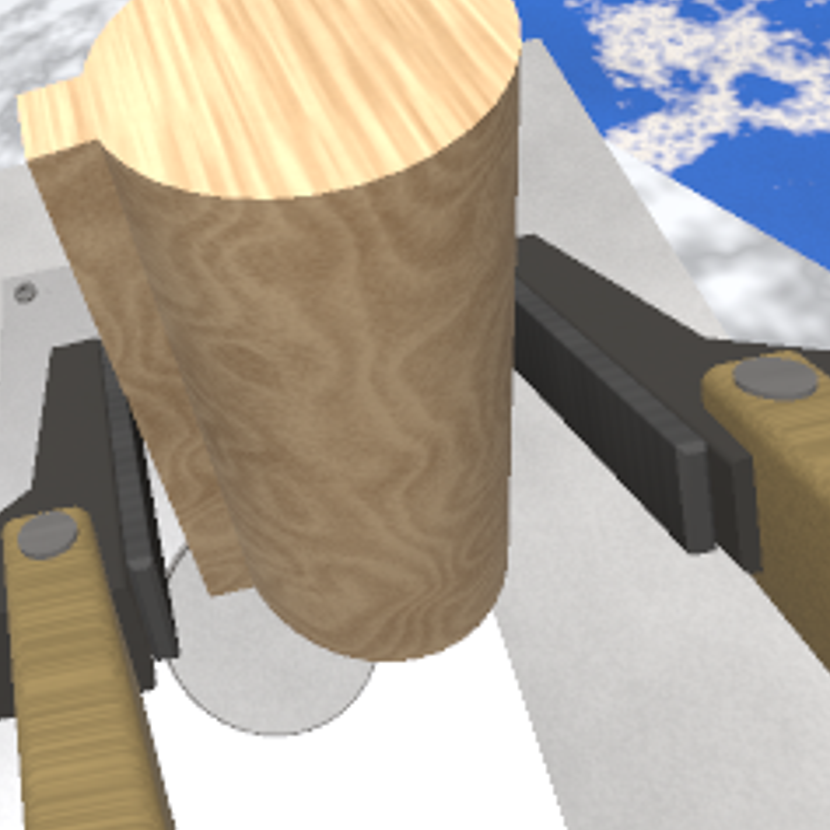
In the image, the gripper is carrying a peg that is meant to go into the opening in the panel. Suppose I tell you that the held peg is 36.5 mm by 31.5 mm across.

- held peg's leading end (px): (365, 527)
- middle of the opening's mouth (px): (264, 613)
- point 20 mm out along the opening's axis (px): (239, 557)
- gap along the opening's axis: 29.8 mm
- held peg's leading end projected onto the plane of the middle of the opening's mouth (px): (387, 619)
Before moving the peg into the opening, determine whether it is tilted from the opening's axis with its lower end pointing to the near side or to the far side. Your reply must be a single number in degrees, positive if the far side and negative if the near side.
-1
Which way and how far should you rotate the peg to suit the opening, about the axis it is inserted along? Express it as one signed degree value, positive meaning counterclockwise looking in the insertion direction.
-7°
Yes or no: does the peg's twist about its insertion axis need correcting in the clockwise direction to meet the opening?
Yes
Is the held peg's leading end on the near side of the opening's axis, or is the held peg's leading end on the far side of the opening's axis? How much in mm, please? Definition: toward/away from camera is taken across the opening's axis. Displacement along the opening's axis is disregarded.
near side, 4.9 mm
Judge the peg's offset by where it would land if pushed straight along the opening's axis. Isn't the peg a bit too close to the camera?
Yes
